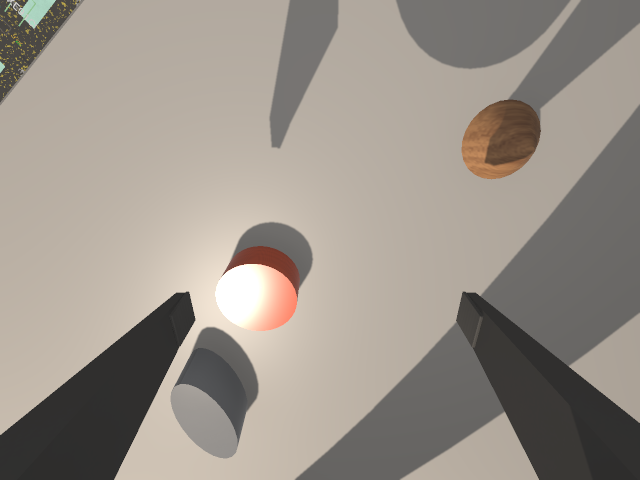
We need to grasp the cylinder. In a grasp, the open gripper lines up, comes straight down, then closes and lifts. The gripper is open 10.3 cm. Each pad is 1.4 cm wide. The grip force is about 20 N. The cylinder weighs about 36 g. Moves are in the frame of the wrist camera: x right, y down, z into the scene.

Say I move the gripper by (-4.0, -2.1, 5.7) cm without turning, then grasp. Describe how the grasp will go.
A finger catches its edge, and pushes it aside.

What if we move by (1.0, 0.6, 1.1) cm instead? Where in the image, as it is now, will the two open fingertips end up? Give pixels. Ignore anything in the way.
(227, 314) and (471, 314)

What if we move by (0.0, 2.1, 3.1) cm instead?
(219, 335) and (429, 335)
